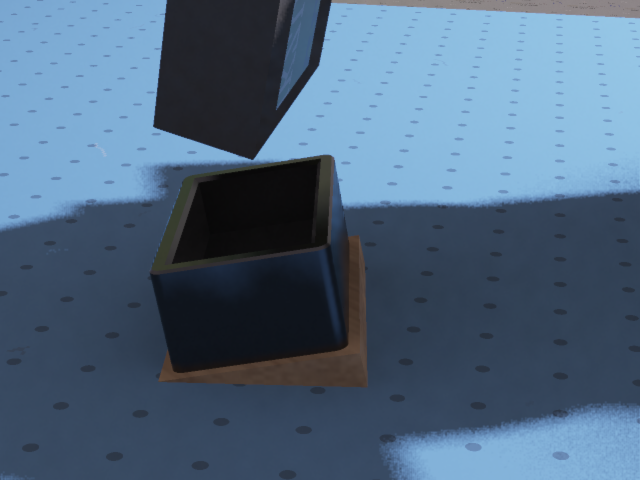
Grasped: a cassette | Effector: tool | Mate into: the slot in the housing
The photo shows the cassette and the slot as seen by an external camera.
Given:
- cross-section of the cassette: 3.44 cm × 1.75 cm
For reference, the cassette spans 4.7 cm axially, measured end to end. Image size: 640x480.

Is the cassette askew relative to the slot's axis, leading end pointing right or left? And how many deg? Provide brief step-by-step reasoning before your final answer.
Leading end at [240, 96]
10 mm back along its center line: [248, 46]
If it were straight, that would be at [228, 39]
The difference has a component of 17.3 px right
At about 5.96 px/mm, that's 17.3 / 5.96 = 2.9 mm
Its rear end leans asin(2.9 / 10) = 17° that way, so its leading end points left
=> left, 17 degrees

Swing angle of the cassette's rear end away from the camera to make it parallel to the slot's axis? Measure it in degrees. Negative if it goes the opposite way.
19

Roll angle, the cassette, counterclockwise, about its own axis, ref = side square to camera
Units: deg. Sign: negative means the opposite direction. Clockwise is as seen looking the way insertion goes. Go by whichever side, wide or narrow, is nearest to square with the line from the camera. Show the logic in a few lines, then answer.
Across its leading end, its midline runs from [195, 82] to [285, 111]
Square to the camera, that would run from [192, 88] to [288, 104]
So it's rolled about 16° clockwise
=> -16

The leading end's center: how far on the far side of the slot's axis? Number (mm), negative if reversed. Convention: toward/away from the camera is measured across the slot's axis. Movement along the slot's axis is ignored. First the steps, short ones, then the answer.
Leading end at [240, 96], slot at [249, 207]
Gap along the axis ≈ 12.8 mm
Pushed straight in, it lands at [254, 166]
Its miss has a component of 38.7 px away from the camera
Scale that way ≈ 1.88 px/mm
Offset = 38.7 / 1.88 = 20.6 mm
=> 20.6

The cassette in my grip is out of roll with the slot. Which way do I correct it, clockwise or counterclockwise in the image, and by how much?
Counterclockwise, by 17°.

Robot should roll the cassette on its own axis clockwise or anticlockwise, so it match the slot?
anticlockwise
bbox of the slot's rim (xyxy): [169, 160, 316, 262]
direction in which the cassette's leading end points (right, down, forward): [-0.17, 0.78, 0.60]
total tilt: 25 degrees
